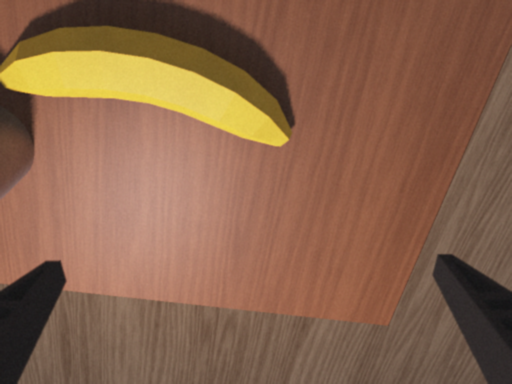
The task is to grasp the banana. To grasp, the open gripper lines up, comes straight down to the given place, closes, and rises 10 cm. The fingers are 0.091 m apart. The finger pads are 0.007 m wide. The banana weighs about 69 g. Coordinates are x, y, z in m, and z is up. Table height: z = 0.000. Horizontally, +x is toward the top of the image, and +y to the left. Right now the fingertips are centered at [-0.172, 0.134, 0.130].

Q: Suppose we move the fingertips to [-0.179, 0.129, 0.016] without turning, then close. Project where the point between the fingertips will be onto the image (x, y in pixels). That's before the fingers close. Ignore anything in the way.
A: [257, 131]

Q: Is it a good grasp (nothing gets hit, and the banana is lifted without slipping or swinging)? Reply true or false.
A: false

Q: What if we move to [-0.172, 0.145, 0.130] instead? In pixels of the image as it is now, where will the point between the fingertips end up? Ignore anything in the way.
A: [205, 268]

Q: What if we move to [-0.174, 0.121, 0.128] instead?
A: [298, 268]

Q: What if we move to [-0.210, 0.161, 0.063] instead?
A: [186, 238]

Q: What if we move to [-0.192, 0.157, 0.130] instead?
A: [163, 327]
